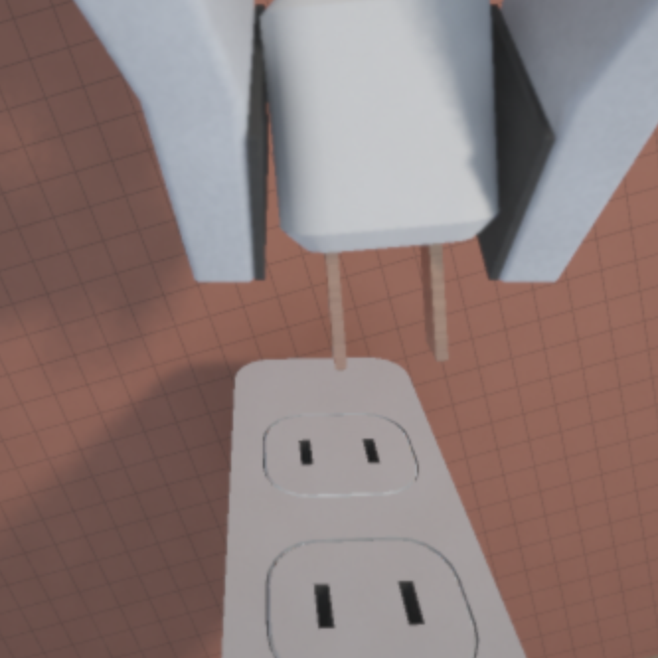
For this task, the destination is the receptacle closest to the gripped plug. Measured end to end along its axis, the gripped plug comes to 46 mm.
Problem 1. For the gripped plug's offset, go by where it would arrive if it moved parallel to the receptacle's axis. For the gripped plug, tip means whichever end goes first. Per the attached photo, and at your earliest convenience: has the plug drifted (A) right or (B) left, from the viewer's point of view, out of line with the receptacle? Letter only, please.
A
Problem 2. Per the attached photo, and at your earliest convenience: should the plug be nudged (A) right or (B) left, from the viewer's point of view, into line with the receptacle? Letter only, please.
B
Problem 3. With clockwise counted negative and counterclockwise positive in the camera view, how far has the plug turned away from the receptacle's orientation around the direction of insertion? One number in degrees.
-3°
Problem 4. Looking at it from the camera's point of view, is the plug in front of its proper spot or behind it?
behind
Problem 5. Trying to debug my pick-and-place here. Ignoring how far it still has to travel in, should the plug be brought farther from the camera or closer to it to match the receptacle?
Closer
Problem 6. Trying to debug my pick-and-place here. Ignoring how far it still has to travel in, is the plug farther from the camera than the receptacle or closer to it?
Farther
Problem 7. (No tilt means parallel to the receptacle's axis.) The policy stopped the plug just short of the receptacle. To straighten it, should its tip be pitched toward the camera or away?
Its tip should be pitched away from the camera.
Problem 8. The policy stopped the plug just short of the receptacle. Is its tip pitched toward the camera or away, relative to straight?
Its tip is pitched toward the camera.
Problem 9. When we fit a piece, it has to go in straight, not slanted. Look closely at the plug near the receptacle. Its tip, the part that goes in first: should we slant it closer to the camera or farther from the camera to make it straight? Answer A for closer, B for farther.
B
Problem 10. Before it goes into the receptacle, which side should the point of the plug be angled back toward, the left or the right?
It should be angled back toward the left.
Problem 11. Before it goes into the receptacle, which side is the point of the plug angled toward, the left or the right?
It's angled toward the right.
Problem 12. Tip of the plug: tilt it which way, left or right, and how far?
7° to the left
